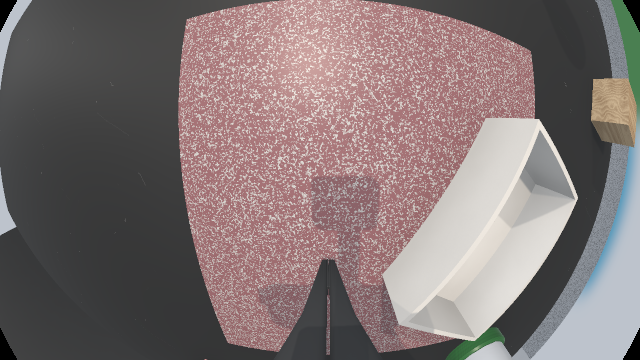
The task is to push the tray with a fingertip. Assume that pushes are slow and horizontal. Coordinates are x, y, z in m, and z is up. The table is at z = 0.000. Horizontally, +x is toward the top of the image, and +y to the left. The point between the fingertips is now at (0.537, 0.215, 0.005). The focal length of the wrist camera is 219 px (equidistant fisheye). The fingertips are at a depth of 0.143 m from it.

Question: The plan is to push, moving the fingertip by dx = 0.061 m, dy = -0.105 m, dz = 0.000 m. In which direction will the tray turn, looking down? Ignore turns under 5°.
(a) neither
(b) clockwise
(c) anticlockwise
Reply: b

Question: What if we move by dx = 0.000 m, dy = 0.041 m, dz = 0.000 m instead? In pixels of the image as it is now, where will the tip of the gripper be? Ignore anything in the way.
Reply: (269, 260)
